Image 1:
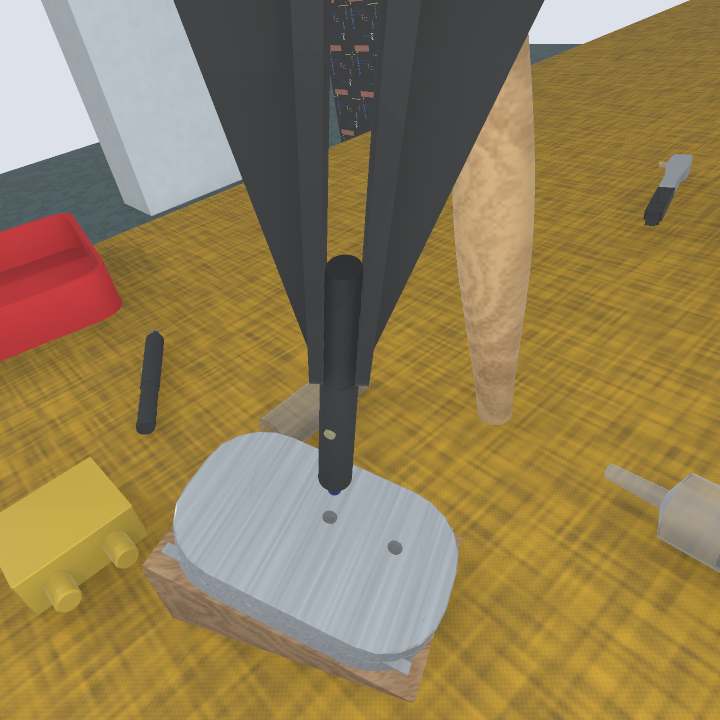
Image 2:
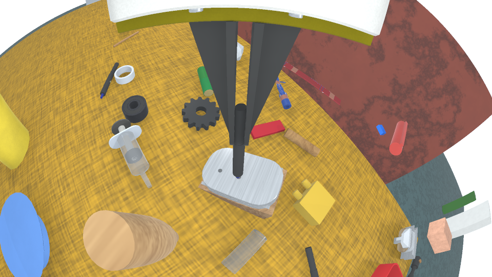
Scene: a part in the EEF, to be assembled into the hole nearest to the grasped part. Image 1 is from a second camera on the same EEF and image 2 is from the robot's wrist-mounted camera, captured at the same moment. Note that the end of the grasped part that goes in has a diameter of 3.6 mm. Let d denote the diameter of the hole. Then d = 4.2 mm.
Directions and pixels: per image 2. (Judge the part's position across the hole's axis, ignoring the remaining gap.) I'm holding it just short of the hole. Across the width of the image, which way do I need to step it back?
To the right.
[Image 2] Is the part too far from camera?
No
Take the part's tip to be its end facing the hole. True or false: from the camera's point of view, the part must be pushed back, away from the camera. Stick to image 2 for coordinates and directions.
True
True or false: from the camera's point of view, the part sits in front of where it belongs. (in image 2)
True
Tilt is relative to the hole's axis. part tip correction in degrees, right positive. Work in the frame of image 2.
8
